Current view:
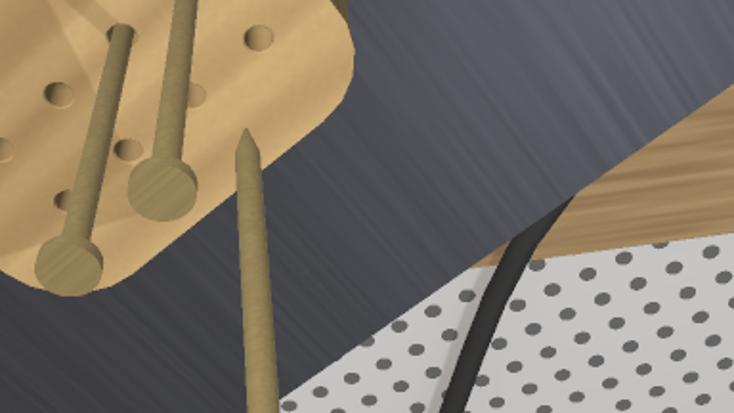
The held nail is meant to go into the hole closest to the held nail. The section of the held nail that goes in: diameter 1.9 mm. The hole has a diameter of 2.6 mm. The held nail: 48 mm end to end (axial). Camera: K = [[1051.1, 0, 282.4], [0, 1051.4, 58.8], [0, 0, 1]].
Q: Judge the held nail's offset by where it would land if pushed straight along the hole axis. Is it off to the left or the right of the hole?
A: left

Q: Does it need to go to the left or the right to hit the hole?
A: right

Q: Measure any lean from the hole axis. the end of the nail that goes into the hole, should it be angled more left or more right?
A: right

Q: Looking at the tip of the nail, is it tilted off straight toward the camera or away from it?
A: Toward

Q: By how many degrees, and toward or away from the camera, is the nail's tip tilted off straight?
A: 8 degrees, toward the camera.
